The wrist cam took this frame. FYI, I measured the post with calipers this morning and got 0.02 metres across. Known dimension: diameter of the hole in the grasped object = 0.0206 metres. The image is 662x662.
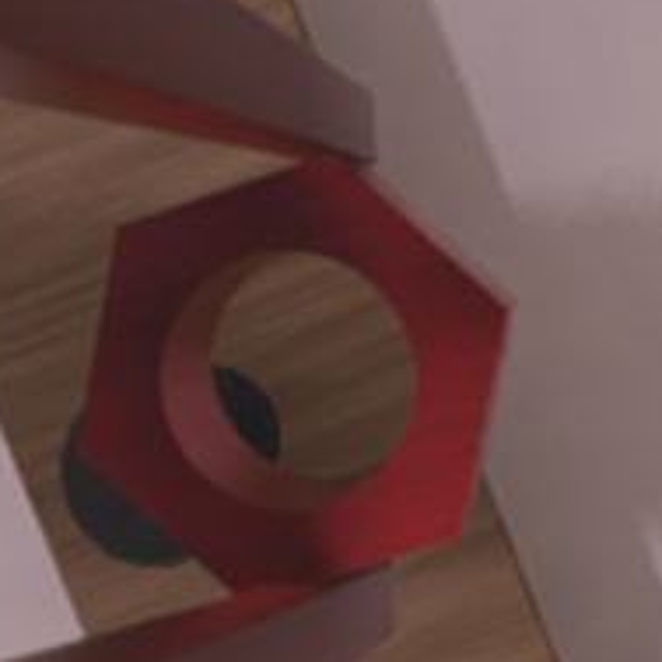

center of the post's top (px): (152, 471)
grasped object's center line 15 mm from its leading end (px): (291, 378)
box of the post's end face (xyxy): [62, 381, 242, 561]
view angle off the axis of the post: 11 degrees
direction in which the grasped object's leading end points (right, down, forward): [0.15, -0.08, 0.99]
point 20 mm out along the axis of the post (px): (116, 494)
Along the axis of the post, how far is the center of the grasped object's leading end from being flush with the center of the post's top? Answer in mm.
Can't tell exactly from nearly end-on: probably 9 to 26 mm. A side view would help.
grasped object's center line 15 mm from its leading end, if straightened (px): (313, 369)
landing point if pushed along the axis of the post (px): (329, 359)
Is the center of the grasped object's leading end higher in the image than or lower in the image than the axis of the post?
higher
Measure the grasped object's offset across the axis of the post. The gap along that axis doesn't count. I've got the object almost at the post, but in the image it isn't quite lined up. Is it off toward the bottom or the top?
top
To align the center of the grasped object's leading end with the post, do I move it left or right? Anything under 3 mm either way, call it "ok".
left
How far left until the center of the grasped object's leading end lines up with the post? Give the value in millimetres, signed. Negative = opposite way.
17.8
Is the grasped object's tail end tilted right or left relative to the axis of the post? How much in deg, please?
left, 7 degrees
